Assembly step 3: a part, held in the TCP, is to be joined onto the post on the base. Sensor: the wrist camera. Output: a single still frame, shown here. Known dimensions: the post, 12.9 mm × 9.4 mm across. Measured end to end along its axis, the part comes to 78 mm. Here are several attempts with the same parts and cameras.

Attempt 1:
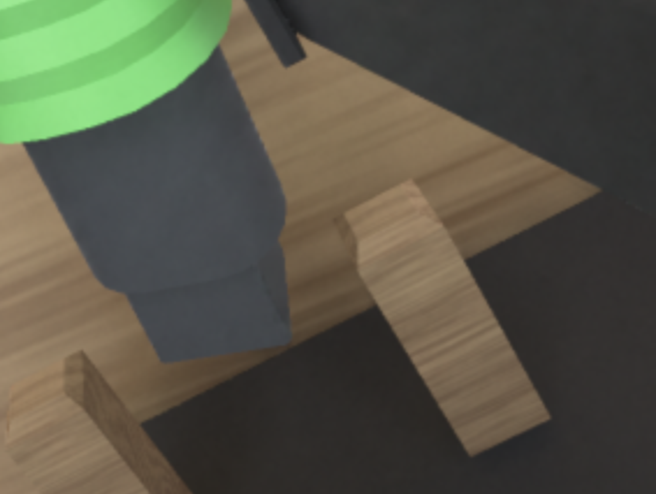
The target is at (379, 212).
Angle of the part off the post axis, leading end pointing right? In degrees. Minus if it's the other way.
-7

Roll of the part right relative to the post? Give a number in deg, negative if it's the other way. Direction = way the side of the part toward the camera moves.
-13

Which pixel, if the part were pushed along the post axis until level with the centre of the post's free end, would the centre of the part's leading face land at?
(228, 311)

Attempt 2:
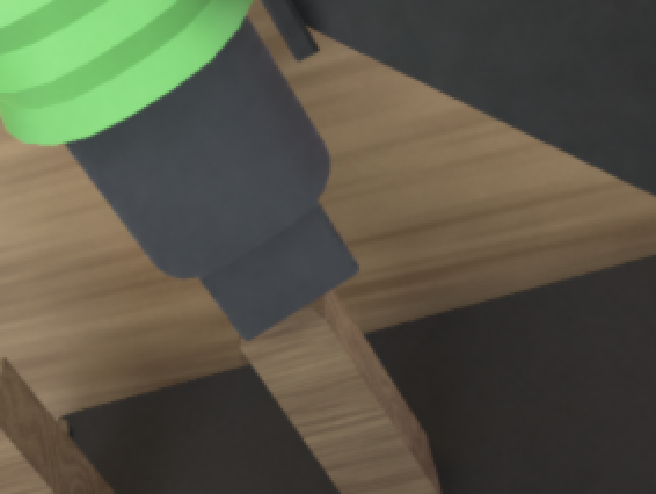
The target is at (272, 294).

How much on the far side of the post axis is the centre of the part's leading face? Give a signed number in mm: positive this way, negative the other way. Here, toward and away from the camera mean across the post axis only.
-1.3

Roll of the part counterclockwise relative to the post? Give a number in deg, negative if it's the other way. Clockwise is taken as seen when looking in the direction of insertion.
+17

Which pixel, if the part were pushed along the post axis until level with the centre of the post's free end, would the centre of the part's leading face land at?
(295, 286)

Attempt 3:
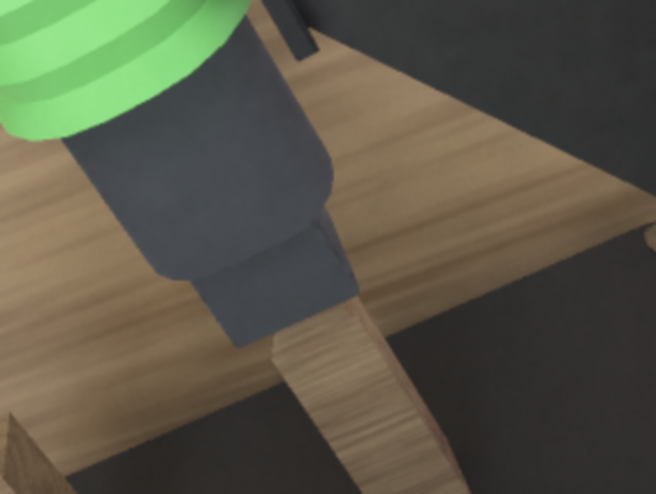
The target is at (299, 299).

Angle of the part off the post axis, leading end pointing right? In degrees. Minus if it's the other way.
0

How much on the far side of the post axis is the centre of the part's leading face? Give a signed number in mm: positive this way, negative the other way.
0.0

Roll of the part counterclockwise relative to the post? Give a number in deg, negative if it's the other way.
0

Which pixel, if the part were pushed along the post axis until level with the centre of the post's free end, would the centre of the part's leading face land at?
(299, 299)

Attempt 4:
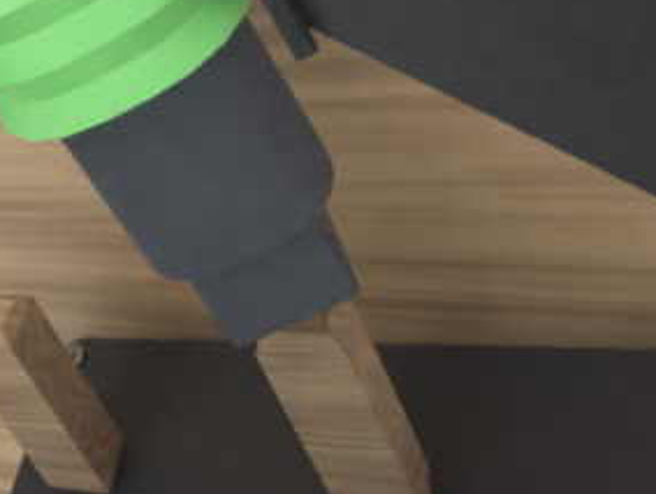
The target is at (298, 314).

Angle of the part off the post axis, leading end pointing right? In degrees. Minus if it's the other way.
+5

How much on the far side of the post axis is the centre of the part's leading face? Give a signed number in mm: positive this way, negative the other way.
-1.5

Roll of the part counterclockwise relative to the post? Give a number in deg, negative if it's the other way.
+20

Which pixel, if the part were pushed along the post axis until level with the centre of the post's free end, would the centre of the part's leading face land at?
(306, 321)

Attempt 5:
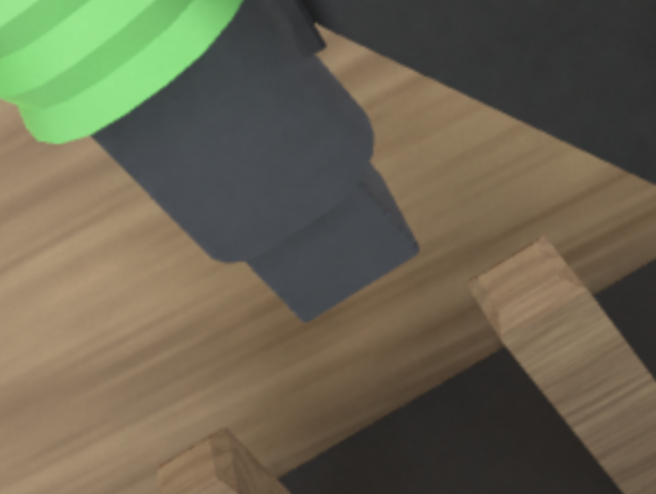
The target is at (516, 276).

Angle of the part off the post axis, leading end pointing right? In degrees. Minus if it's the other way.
+2

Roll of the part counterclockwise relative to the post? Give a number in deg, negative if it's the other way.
-2

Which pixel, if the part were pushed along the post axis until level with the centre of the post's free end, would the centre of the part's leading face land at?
(417, 333)
